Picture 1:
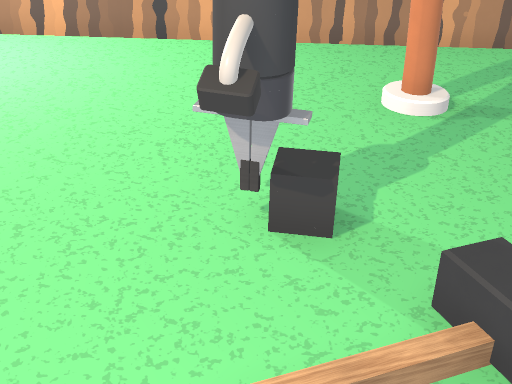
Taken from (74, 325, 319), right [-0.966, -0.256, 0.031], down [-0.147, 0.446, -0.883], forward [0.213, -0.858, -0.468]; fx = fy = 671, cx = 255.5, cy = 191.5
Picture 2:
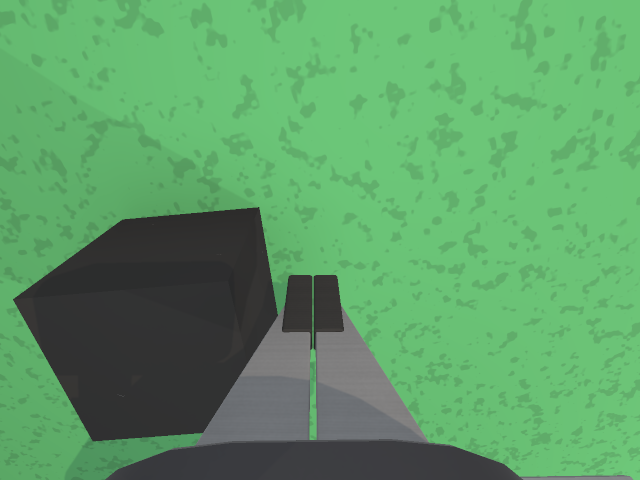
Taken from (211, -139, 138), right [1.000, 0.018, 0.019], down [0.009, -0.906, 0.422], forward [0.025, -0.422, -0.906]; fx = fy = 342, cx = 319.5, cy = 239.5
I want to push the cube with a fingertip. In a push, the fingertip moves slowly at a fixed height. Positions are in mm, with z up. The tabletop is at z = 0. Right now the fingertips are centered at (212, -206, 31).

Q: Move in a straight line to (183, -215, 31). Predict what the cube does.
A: It slides along with almost no turn.

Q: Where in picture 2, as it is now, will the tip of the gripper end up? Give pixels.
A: (235, 302)

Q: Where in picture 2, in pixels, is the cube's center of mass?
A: (184, 312)

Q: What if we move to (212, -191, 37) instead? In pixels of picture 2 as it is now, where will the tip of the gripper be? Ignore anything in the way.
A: (313, 255)
